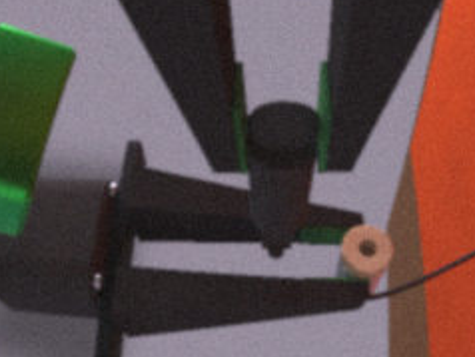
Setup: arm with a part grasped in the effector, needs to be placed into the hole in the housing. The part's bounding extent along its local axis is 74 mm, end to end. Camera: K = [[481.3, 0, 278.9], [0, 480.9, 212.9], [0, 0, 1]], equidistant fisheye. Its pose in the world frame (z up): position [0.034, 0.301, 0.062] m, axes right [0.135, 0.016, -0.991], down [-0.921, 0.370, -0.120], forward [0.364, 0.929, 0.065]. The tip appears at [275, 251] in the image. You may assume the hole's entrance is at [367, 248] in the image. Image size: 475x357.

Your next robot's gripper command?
Tilt the part's back end 2 deg left, pivoting on its tip. Shift the part 31 mm right and 8 mm away from the camera. Then guide it straight in.
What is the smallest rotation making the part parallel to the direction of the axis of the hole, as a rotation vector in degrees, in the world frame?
[-2, 0, 0]
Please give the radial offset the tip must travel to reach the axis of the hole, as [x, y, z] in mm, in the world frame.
[6.4, 0.4, -31.3]
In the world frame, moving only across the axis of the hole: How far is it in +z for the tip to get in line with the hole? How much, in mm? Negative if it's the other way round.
-31
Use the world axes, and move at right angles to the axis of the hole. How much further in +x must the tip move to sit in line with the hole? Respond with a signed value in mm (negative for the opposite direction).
6
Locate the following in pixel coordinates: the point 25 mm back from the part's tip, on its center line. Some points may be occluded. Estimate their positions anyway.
[278, 217]
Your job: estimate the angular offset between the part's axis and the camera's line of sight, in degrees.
23
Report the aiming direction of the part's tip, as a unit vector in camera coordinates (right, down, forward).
[-0.03, 0.46, 0.89]
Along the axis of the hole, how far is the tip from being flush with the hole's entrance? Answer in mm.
3 mm
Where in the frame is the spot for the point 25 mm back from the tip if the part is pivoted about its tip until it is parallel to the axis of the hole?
[274, 217]
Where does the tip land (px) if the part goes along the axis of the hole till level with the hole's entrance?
[276, 254]
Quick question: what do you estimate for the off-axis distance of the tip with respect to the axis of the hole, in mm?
32
